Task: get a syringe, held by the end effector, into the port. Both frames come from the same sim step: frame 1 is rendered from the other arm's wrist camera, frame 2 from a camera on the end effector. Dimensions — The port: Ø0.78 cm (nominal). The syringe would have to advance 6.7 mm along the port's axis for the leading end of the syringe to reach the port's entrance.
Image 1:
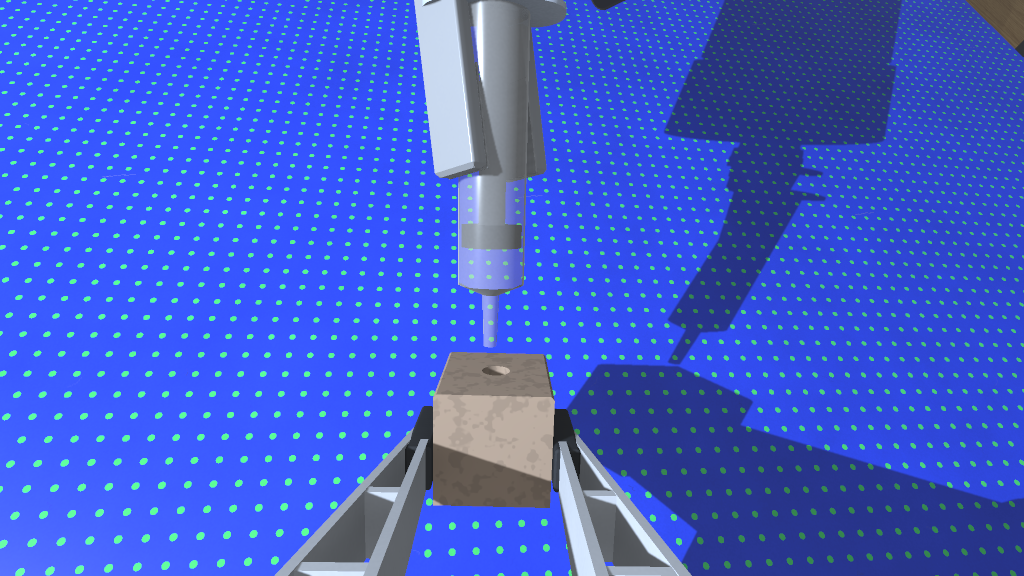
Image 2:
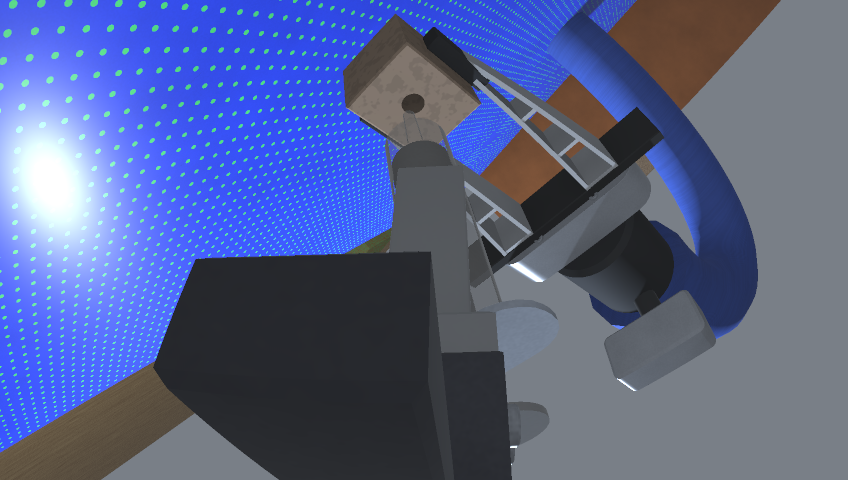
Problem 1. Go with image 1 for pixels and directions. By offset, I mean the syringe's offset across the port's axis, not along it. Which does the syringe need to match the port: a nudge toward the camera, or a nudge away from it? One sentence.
It needs a nudge toward the camera.
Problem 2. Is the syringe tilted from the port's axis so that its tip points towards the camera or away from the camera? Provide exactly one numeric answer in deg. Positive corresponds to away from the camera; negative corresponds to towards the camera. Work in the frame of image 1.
-1.5
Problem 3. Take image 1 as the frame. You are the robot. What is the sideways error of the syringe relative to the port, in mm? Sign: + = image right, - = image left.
-1.8 mm
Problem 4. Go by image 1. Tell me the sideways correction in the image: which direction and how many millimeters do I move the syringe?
Right, 1.8 mm
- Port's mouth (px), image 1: (496, 370)
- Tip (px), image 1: (490, 345)
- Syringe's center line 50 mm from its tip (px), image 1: (492, 163)
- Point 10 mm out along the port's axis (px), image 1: (496, 336)
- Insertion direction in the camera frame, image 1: [-0.03, 0.98, 0.18]
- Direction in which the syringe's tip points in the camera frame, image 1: [-0.02, 0.99, 0.16]
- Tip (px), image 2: (408, 115)
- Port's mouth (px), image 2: (413, 103)
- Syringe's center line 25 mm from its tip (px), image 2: (419, 159)
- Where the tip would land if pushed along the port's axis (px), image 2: (405, 105)
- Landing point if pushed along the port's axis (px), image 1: (489, 368)
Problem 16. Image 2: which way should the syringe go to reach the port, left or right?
right
